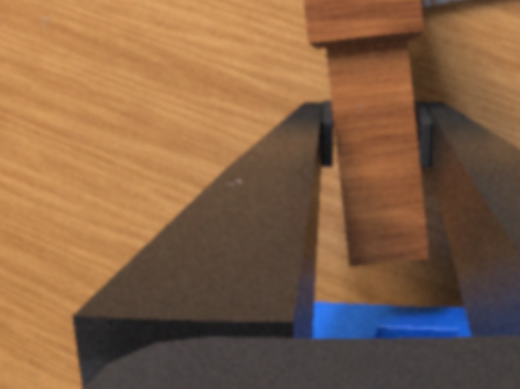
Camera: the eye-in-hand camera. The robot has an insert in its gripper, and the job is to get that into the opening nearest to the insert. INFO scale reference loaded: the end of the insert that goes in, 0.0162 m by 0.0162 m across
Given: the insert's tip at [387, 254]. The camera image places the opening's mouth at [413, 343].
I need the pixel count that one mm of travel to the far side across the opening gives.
2.0
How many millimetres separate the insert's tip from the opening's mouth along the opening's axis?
15.6 mm
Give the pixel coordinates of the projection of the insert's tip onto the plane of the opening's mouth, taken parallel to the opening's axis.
[388, 322]
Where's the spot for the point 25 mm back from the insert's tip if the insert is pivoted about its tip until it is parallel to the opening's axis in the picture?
[384, 138]
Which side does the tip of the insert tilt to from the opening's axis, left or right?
right
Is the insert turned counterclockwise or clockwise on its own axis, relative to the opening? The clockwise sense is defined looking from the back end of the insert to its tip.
counterclockwise
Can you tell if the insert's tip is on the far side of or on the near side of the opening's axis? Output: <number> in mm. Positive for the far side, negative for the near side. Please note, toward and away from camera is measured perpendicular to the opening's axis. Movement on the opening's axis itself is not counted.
+11.6
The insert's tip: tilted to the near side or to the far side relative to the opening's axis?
near side
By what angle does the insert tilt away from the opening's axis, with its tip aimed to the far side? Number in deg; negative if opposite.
-6
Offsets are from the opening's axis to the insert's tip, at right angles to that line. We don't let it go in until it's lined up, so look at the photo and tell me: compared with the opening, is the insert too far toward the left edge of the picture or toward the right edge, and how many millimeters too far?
Toward the left edge, 5.1 mm
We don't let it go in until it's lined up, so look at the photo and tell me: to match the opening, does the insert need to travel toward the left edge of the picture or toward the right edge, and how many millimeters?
Toward the right edge, 5.1 mm
